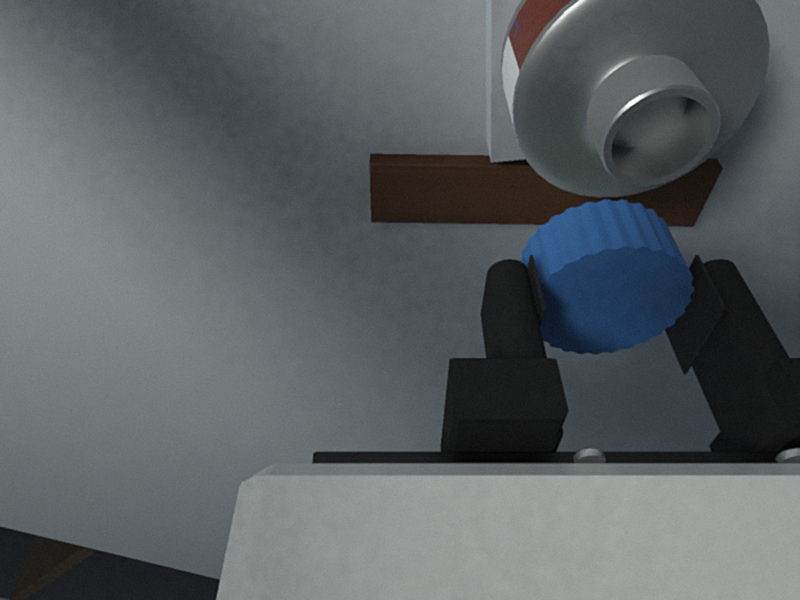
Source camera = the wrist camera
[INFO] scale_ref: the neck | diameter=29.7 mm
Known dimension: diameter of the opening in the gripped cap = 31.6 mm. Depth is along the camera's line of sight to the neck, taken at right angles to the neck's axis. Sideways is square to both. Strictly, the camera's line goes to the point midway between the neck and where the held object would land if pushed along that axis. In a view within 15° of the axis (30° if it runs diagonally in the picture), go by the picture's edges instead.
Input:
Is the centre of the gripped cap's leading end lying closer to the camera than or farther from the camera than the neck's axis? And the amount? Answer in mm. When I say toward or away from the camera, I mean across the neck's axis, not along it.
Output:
5 mm farther
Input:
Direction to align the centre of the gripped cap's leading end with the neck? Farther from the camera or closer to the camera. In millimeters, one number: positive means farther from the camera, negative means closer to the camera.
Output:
-5
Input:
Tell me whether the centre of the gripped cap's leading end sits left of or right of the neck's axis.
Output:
left
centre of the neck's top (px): (659, 140)
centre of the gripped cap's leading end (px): (592, 258)
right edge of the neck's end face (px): (717, 112)
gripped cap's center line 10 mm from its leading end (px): (602, 287)
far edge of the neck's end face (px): (673, 178)
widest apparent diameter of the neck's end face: 124 px
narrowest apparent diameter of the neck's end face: 85 px
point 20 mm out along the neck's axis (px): (686, 186)
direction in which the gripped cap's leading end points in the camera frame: [0.00, -0.73, 0.69]
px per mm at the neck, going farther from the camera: 3.0
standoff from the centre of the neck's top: 26 mm
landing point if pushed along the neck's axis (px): (571, 197)
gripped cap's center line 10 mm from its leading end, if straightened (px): (602, 287)
